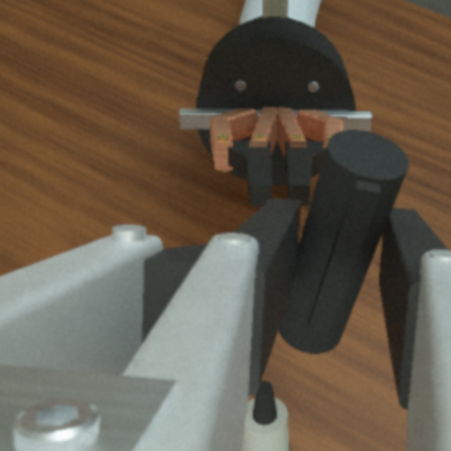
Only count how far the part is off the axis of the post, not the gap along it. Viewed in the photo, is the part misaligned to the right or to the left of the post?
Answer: Right
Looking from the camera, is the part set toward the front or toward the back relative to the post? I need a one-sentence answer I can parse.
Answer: It is set toward the back.
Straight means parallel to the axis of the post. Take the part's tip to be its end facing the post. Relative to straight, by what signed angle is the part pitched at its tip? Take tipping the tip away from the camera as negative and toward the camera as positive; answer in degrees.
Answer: -5°
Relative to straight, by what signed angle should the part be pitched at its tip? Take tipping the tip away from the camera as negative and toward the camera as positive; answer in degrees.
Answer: +5°
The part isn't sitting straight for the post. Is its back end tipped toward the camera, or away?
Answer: Toward
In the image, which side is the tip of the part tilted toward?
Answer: Left
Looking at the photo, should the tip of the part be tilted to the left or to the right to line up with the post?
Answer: To the right.
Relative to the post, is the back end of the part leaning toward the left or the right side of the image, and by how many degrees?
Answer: Toward the right side, 11 degrees
